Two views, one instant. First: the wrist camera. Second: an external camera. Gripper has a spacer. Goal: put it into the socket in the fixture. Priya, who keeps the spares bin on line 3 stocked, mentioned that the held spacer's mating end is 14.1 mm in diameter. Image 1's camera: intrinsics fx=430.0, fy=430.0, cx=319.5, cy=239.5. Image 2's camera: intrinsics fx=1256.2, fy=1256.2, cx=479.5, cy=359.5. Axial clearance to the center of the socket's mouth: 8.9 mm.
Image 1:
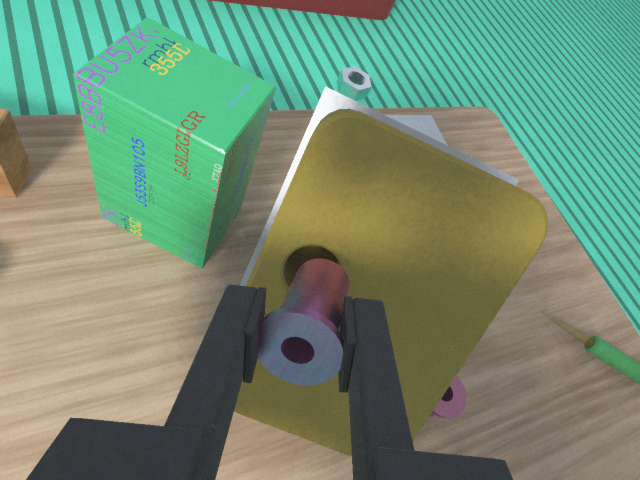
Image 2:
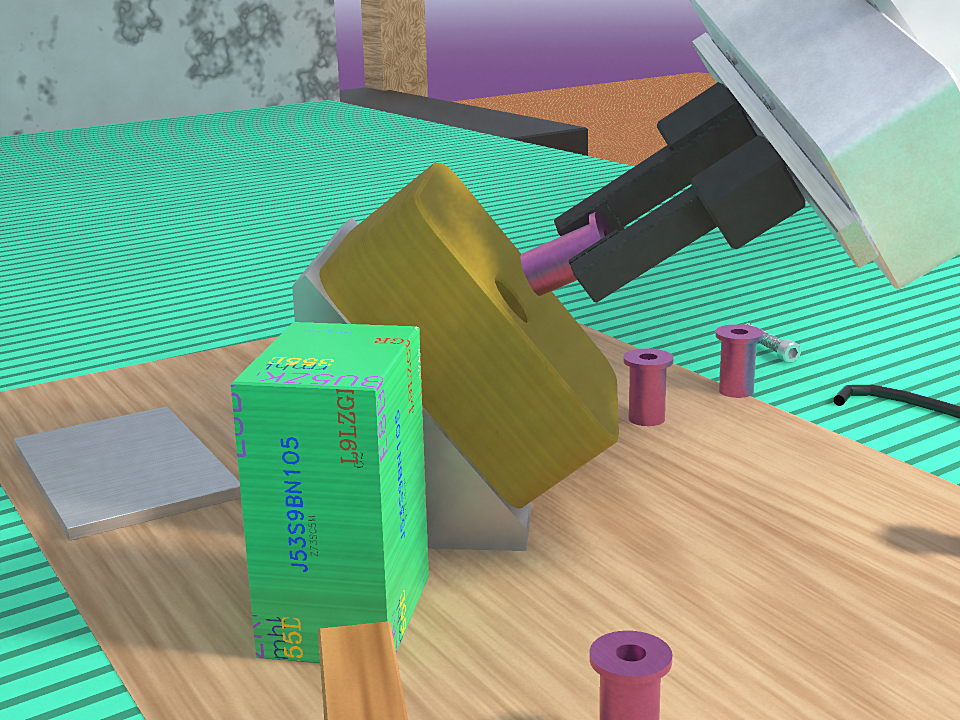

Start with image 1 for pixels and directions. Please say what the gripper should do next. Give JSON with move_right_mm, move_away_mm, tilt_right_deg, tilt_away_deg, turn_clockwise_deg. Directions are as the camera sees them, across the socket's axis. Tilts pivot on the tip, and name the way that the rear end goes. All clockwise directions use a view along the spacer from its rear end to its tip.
{"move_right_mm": -2.9, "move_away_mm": 1.6, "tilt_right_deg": 9, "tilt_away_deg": -10, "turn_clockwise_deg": 0}
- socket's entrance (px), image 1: [312, 273]
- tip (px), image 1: [322, 282]
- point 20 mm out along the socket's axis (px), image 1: [308, 307]
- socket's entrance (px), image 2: [513, 300]
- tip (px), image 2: [531, 274]
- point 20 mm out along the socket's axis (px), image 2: [565, 261]
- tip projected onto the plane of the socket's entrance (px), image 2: [508, 291]
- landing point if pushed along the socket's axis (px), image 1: [323, 269]
